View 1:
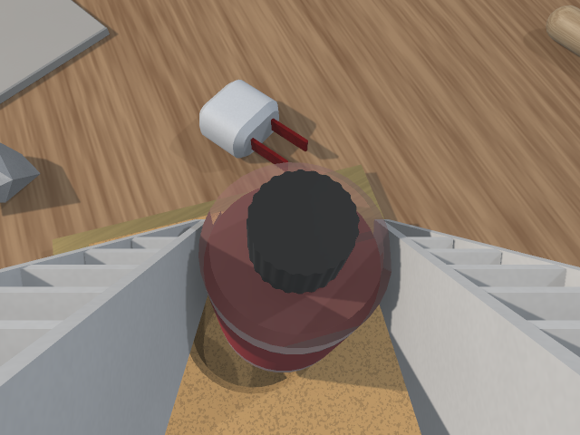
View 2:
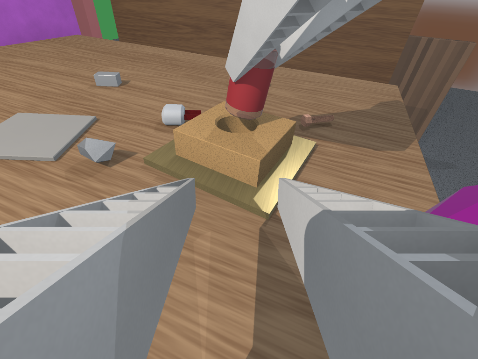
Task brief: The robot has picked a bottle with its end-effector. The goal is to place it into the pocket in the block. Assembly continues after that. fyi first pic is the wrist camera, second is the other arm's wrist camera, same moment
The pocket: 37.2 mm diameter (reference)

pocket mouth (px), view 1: (255, 319)
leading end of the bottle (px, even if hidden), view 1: (282, 308)
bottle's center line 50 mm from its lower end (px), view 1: (295, 254)
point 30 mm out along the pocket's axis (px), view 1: (247, 281)
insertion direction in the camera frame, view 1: [0.00, 0.48, 0.88]
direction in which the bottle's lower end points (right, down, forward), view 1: [-0.06, 0.36, 0.93]
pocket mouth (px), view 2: (236, 122)
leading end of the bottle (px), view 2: (243, 111)
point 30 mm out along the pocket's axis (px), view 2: (238, 89)
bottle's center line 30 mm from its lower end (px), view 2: (250, 78)
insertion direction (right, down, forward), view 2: [-0.05, 0.78, 0.62]
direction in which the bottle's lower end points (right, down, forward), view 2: [-0.18, 0.74, 0.65]
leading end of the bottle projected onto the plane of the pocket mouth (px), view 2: (242, 120)
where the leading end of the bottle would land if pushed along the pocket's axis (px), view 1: (282, 317)
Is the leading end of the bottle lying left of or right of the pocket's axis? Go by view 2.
right
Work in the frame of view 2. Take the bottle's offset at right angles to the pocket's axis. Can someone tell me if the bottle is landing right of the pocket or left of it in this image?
It's landing right of it.
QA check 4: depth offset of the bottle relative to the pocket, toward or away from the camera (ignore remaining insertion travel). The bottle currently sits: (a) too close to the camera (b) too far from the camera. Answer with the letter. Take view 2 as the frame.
b
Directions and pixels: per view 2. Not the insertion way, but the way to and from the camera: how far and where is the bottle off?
6.0 mm too far from the camera
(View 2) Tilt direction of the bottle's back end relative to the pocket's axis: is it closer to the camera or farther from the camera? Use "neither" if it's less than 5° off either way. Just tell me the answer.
neither
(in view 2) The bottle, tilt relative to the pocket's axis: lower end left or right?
left
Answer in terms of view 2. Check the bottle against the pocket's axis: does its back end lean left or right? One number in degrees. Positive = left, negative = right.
-8
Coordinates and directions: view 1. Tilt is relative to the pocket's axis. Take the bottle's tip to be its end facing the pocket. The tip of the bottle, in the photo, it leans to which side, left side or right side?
left
